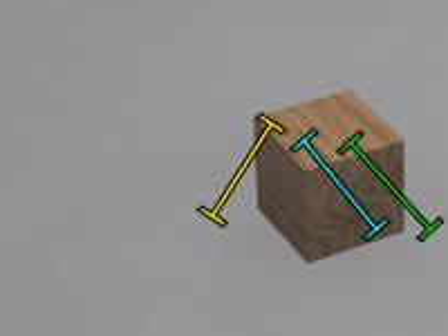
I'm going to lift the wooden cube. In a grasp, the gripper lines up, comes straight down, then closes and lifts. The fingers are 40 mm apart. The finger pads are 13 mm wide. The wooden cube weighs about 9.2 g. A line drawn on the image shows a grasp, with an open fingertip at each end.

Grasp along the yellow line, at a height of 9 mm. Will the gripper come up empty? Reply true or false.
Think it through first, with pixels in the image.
Open fingertips: [212, 216] and [271, 123]
Way in: clear.
The fingers overlap it by 16 mm from their tips.
They meet a corner or a slope.
That's too steep for friction to hold.
Answer: true
